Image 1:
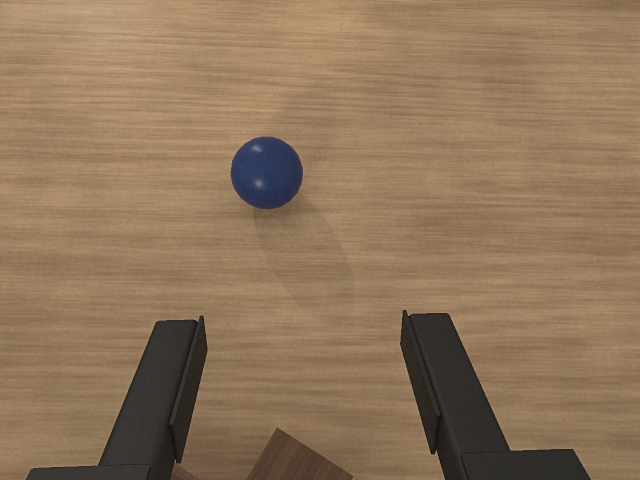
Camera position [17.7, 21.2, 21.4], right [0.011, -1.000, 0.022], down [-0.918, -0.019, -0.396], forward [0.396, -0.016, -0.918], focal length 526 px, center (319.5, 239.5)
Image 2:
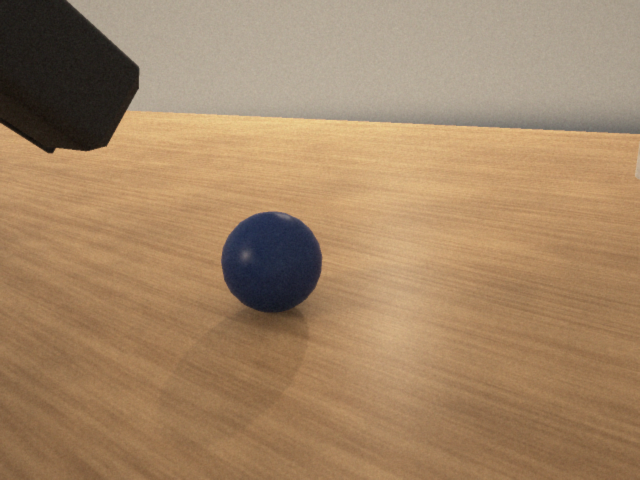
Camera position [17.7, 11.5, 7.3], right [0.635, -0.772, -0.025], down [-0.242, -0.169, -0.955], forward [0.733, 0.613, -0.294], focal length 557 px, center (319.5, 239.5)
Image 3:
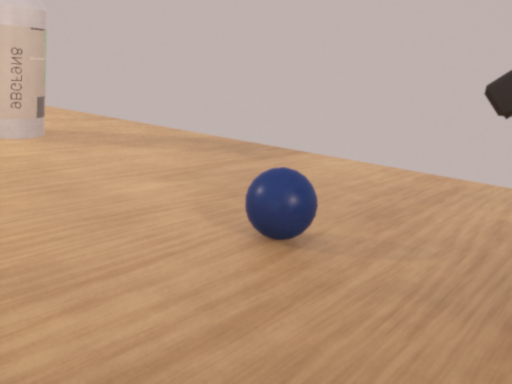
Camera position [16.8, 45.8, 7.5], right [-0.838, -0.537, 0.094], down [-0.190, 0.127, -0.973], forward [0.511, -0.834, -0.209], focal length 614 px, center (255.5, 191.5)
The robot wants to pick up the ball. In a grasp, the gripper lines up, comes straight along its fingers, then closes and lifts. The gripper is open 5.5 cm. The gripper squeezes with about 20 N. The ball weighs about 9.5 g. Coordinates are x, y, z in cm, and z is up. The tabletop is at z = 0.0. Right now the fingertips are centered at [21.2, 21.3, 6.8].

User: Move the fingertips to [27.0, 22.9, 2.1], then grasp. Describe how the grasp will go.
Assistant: The fingers miss it, and close on air.

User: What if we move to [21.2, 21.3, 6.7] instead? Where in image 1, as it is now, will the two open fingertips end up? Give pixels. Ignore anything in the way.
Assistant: [206, 333] and [400, 328]

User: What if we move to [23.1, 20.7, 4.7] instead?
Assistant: [241, 290] and [407, 286]

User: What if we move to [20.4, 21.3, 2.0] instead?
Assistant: [227, 388] and [380, 383]

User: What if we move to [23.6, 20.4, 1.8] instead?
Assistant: [260, 301] and [402, 298]

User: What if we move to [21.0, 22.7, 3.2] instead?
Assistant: [183, 363] and [344, 358]

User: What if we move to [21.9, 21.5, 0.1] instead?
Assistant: [232, 355] and [369, 351]

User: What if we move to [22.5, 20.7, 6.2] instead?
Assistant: [234, 296] and [417, 291]
